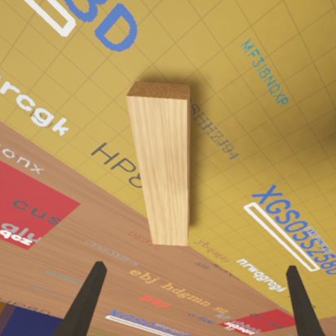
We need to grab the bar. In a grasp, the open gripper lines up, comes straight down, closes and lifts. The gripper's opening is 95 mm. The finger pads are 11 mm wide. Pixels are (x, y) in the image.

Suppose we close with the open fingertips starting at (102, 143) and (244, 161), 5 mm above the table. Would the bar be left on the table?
No.
